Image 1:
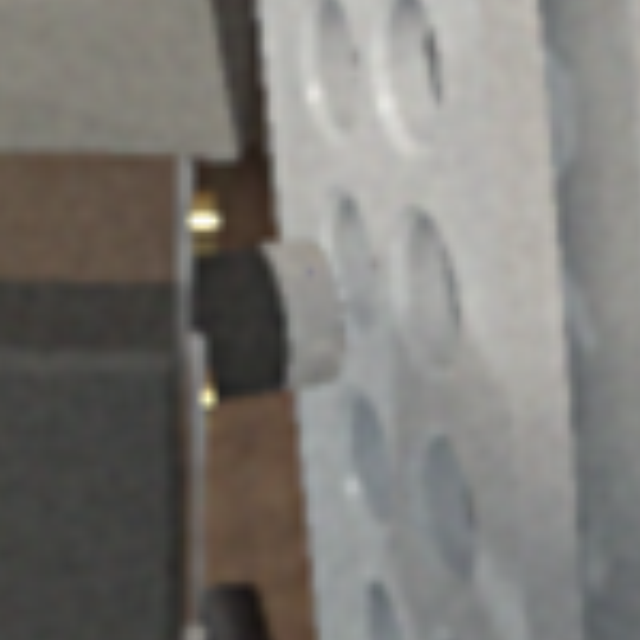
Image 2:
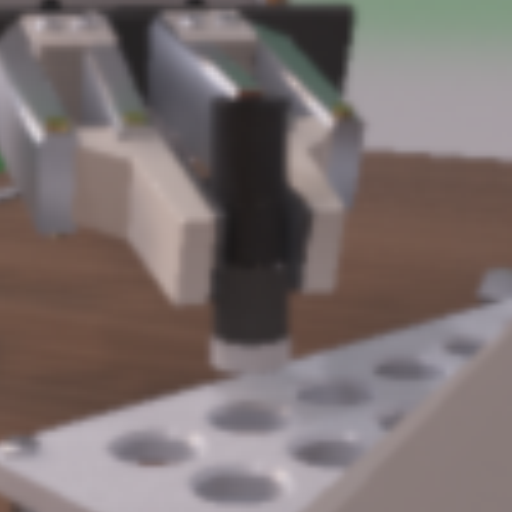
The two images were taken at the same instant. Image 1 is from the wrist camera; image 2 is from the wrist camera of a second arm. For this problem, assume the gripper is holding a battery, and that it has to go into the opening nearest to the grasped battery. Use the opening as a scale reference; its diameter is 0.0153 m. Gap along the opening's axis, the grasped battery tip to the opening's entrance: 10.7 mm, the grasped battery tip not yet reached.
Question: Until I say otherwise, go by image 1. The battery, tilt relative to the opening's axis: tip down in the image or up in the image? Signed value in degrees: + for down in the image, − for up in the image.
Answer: 0
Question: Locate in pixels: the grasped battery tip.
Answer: (321,310)
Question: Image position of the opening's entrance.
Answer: (423,294)
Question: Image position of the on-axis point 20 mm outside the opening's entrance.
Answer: (229,325)
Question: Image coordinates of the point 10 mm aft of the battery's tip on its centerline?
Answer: (222,326)
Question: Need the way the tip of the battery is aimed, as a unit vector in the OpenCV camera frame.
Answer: [0.95, -0.11, 0.29]
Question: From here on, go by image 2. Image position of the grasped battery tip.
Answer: (250,363)
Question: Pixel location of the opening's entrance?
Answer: (251,417)
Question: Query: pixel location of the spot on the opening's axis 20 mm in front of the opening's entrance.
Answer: (250,316)
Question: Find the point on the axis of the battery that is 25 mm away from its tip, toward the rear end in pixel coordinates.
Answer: (250,233)
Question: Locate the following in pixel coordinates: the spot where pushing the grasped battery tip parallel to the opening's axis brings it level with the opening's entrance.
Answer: (251,417)
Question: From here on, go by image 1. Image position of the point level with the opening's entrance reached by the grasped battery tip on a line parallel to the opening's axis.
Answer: (423,294)
